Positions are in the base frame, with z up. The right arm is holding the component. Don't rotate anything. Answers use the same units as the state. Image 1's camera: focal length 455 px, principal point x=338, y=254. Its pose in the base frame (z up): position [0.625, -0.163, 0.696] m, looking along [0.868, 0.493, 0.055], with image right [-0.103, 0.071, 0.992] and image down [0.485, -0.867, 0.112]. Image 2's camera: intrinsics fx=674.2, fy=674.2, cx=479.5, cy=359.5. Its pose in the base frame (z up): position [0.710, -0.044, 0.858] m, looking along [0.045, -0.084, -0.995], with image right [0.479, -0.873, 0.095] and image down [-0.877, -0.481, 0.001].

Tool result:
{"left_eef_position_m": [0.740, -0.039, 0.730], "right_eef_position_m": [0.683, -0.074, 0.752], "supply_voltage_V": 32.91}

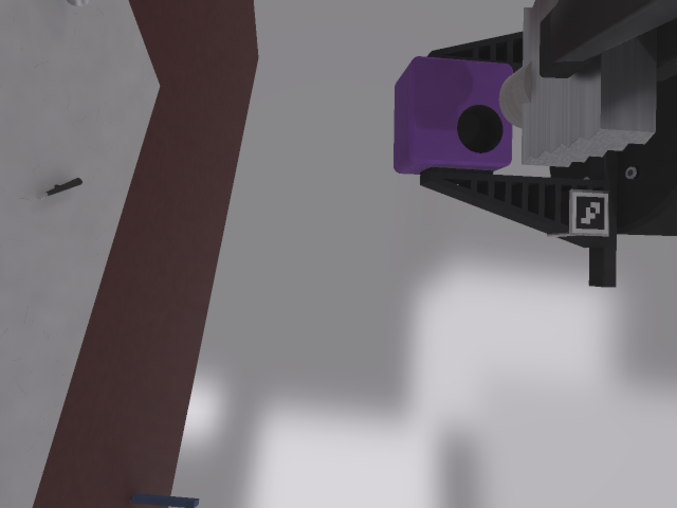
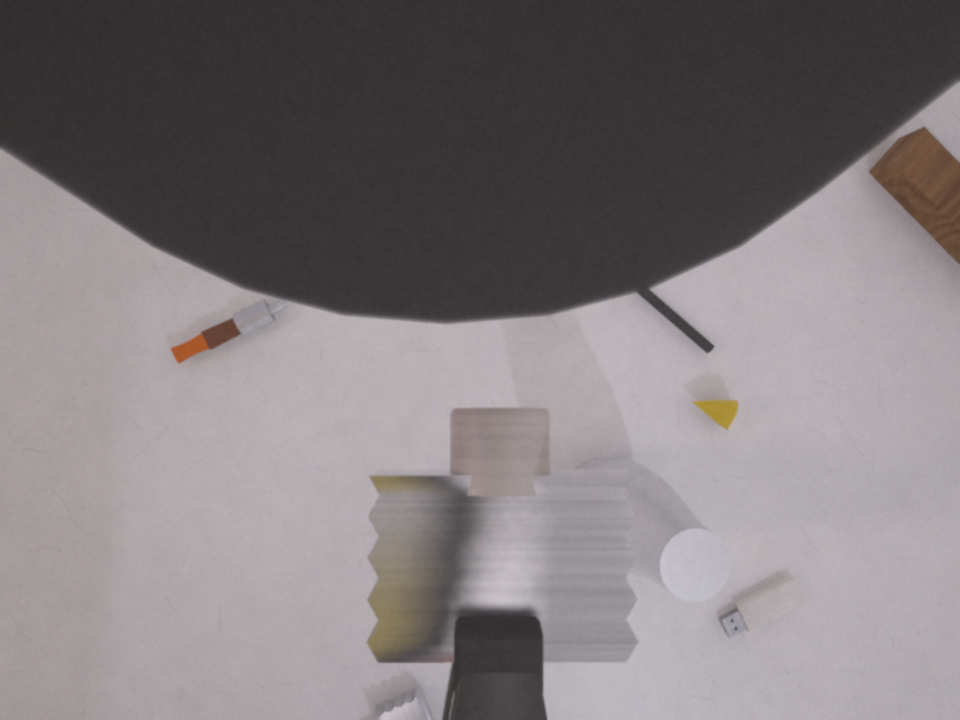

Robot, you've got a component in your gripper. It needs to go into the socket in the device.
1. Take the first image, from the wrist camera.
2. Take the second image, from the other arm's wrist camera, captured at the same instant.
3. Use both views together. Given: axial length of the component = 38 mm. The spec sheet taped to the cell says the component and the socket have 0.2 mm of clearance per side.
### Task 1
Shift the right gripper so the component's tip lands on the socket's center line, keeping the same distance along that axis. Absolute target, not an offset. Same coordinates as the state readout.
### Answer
[0.683, -0.074, 0.752]
